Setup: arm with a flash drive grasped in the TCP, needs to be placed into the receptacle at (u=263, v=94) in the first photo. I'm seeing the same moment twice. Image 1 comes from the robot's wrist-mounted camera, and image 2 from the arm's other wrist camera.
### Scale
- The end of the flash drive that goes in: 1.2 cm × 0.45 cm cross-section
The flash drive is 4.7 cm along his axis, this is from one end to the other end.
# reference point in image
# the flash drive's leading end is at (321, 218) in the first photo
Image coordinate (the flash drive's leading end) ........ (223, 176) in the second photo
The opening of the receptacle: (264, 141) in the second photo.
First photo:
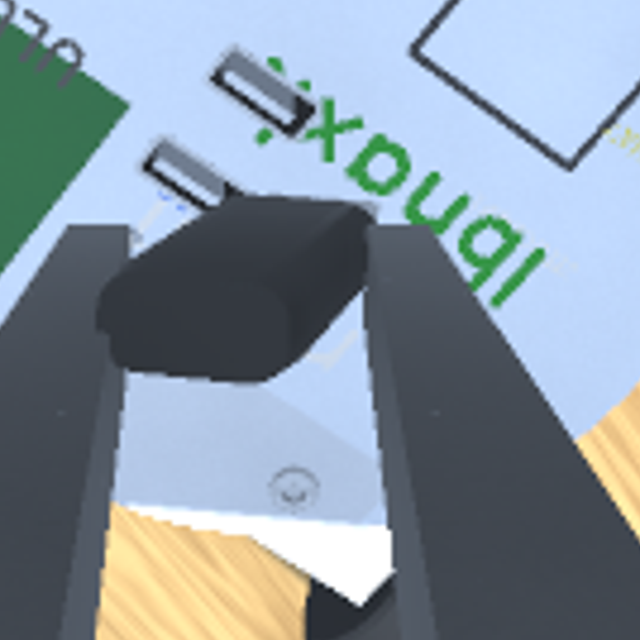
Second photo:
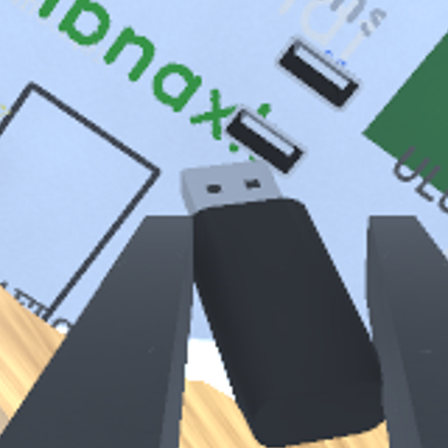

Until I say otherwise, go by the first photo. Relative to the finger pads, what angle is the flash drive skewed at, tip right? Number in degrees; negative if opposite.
15

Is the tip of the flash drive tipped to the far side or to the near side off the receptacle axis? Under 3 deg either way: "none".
Far side

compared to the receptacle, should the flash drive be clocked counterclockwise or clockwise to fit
clockwise

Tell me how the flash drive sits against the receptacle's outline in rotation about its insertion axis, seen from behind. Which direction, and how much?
Counterclockwise, 37 degrees

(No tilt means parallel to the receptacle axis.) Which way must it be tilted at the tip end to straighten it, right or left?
left

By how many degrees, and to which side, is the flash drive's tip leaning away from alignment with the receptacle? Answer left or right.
14 degrees, right

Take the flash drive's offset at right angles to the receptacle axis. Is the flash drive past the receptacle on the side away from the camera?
Yes

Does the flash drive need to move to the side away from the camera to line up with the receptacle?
No
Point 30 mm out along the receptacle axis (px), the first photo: (265, 197)
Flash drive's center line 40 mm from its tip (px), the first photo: (215, 308)
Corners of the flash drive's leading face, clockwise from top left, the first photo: (266, 193), (379, 201), (377, 244), (264, 235)
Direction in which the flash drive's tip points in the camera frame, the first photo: [0.26, -0.17, 0.95]
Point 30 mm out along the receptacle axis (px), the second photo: (265, 217)
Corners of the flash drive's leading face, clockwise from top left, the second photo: (180, 168), (265, 158), (264, 184), (180, 195)
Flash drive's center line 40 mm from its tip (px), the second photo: (305, 373)
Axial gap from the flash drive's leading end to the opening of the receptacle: 25.8 mm
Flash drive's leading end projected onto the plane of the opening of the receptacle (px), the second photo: (227, 115)
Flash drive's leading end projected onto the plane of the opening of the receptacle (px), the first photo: (313, 128)

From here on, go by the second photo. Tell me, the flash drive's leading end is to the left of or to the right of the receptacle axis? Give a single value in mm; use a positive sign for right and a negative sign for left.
-6.0

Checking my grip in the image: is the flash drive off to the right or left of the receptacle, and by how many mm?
Left, 6.0 mm
